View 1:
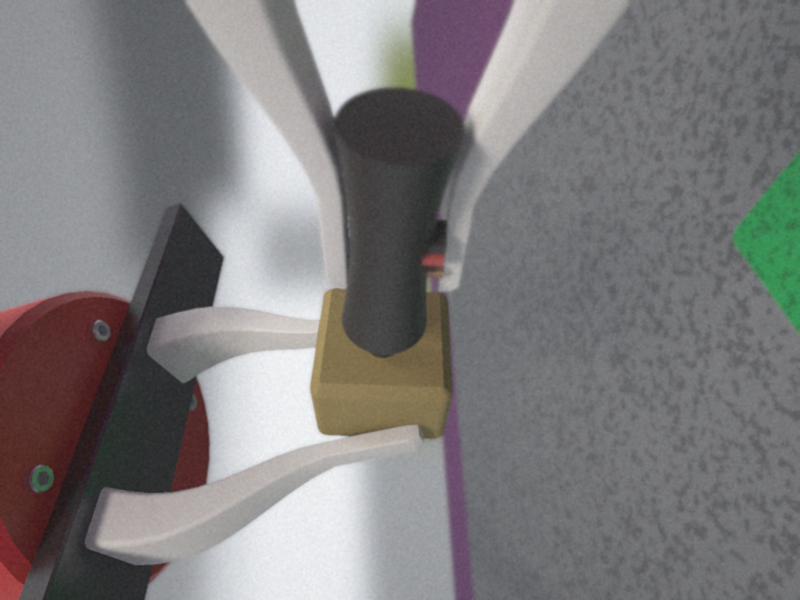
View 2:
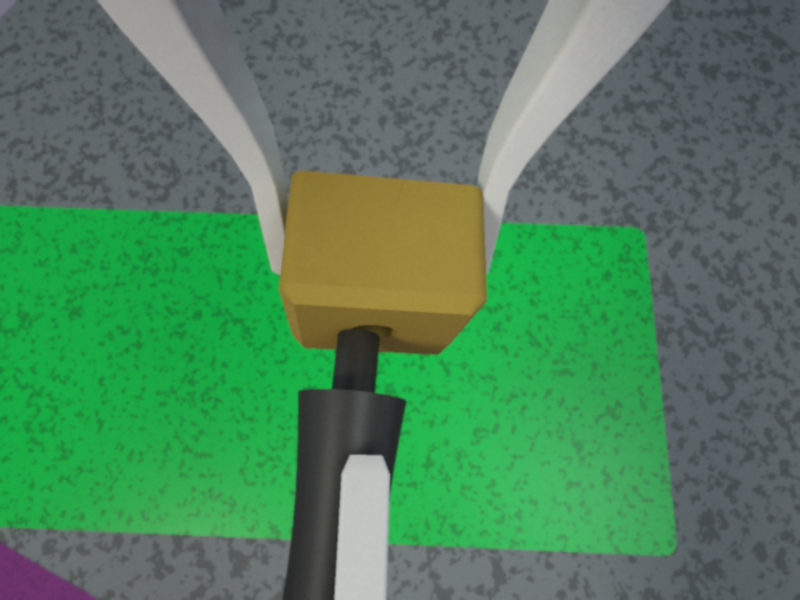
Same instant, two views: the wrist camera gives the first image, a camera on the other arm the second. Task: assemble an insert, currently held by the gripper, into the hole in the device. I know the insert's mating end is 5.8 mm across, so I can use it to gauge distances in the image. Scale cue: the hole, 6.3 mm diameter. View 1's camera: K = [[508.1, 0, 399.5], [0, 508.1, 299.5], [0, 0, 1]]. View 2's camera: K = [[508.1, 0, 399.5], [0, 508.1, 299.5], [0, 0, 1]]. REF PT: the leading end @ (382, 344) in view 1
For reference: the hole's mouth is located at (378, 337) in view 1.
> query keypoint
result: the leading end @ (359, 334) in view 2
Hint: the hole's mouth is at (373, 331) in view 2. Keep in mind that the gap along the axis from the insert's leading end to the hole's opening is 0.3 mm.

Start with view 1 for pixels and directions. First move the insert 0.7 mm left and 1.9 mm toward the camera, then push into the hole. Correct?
Not yet. That move goes the wrong way. Swing the insert's back end 3 degrees away from the camera, pivoting on its leading end. Move the insert 0.7 mm left and 1.9 mm away from the camera. Then push it straight in.
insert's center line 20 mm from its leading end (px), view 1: (387, 274)
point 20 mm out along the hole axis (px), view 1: (378, 261)
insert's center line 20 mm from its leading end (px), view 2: (343, 489)
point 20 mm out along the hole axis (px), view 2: (367, 487)
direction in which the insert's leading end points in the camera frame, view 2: [0.07, -0.95, 0.30]
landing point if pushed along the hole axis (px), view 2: (359, 332)
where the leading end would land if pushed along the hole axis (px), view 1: (382, 345)
